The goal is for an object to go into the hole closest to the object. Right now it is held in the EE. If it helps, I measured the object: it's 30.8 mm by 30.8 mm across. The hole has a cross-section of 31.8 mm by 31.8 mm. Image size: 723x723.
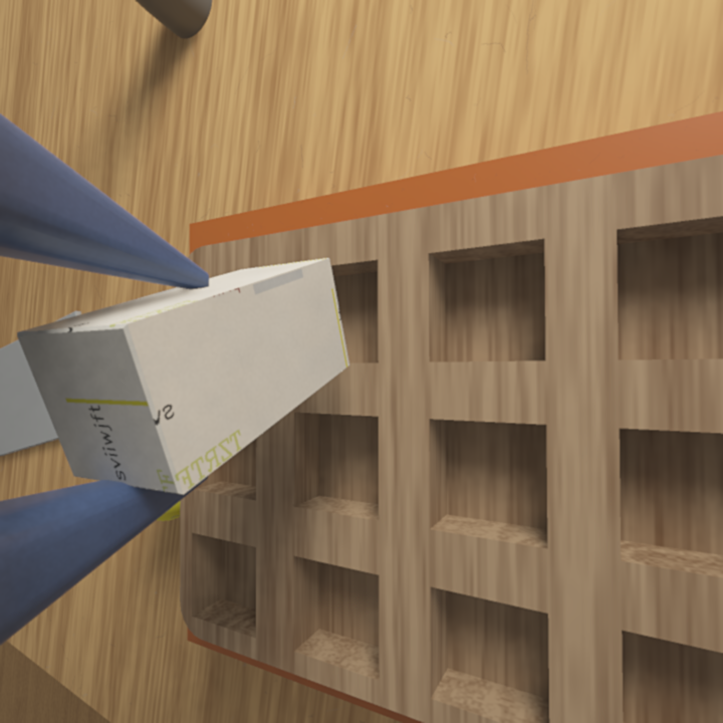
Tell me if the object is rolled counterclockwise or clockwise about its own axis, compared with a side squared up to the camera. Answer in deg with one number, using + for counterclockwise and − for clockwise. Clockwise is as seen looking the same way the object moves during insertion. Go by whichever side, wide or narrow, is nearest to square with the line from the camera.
-18
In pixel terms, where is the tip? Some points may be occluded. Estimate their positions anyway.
(295, 316)
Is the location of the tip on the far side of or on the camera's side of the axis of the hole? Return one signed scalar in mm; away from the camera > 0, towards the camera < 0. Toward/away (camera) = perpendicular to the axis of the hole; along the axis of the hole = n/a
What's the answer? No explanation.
+2.6
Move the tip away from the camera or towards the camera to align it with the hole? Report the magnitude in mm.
2.6 mm towards
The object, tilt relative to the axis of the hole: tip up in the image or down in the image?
Up
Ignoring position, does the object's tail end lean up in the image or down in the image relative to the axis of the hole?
Down
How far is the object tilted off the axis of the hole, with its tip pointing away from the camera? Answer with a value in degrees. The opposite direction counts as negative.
+5
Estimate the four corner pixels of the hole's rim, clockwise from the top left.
(294, 270), (377, 259), (378, 362), (293, 363)
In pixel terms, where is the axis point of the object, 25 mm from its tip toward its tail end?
(241, 342)
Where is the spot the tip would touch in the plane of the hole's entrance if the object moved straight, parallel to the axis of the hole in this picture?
(325, 321)
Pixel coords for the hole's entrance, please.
(333, 314)
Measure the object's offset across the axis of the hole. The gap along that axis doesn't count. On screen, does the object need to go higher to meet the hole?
Yes
